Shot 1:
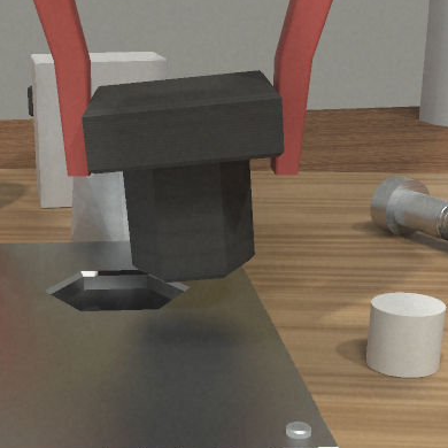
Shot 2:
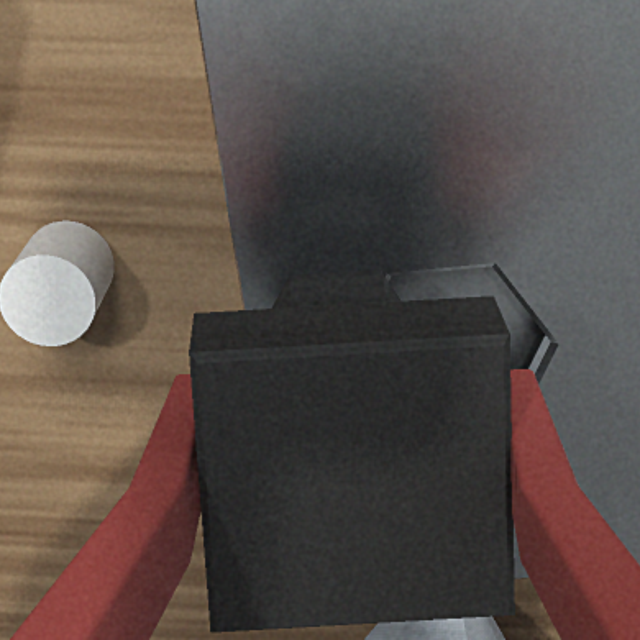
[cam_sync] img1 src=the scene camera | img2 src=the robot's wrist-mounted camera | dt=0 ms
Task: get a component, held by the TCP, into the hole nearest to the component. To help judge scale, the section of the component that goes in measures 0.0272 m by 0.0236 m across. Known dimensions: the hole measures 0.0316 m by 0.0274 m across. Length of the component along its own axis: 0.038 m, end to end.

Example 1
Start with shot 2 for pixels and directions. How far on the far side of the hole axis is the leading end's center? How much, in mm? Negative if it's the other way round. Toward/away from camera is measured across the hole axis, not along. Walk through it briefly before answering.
Shot 2: leading end at [338, 341], hole at [451, 353]
Shot 1: leading end at [193, 265], hole at [117, 289]
Let g be the gap along the axis, d the offset away from shot 2's camera, and s the offset to the right in shot 2
s ≈ -17.5 mm
In shot 2 it looks -3.4 mm out along the axis: 0.48 g + 0.87 d + 0.08 s = -3.4
In shot 1 it looks 5.0 mm out along the axis: 0.95 g + 0.32 d + 0.02 s = 5.0
Solving: g = 7.9 mm, d = -6.6 mm
Final answer: -6.6
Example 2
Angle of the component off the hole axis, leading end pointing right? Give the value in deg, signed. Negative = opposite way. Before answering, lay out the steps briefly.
Leading end at [338, 341]
30 mm back along its center line: [352, 452]
If it were straight, that would be at [331, 455]
The difference has a component of 21.1 px right
At about 7.82 px/mm, that's 21.1 / 7.82 = 2.7 mm
Its back end leans asin(2.7 / 30) = 5° that way, so its leading end points left
Final answer: -5
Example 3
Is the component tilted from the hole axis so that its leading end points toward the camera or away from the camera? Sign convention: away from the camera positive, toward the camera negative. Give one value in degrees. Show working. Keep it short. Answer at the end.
Leading end at [338, 341]
30 mm back along its center line: [352, 452]
If it were straight, that would be at [331, 455]
The difference has a component of 2.1 px toward the camera
At about 7.03 px/mm, that's 2.1 / 7.03 = 0.3 mm
Its back end leans asin(0.3 / 30) = 1° that way, so its leading end points away from the camera
Final answer: 1
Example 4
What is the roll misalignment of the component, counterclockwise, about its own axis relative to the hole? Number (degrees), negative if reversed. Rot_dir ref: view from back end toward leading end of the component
-5
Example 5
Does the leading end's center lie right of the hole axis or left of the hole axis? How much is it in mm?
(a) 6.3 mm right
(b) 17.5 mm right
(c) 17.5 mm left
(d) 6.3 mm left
c
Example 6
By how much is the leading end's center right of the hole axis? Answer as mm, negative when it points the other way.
-17.5
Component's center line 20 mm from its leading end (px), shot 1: [186, 176]
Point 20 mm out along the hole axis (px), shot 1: [116, 204]
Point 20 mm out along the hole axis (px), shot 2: [460, 423]
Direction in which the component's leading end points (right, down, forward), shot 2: [-0.01, -0.20, 0.98]
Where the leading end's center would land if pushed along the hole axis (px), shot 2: [339, 317]
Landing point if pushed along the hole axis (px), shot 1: [193, 298]
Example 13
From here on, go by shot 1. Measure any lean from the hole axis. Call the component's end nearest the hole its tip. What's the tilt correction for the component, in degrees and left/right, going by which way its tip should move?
5° left
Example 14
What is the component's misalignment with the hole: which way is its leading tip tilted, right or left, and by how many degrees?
Right, 5 degrees
